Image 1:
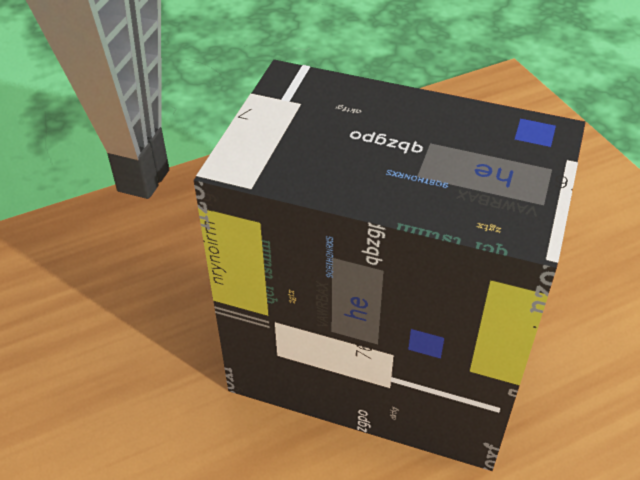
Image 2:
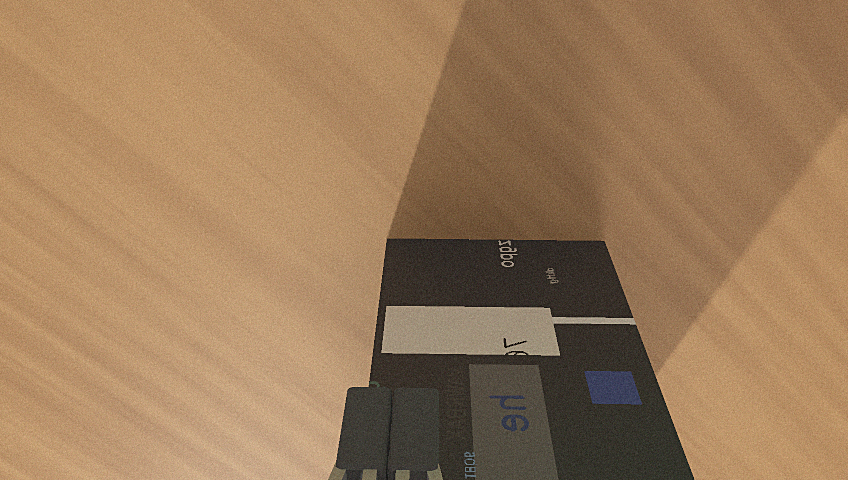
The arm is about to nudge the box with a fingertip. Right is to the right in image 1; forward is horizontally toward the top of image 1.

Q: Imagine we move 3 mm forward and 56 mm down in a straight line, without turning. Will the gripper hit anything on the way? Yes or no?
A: No
